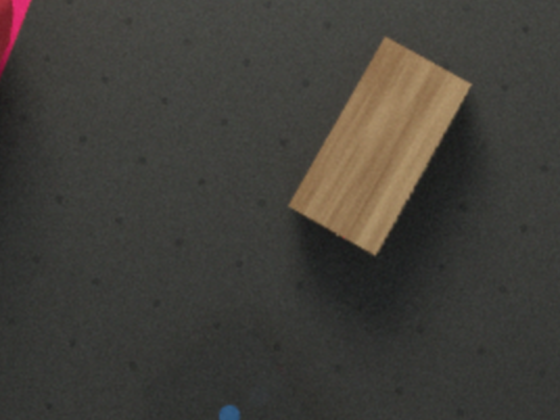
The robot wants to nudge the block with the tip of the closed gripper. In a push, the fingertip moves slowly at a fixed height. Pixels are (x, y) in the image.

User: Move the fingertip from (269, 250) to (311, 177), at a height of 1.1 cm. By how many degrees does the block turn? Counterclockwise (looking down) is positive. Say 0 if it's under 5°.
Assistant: -19
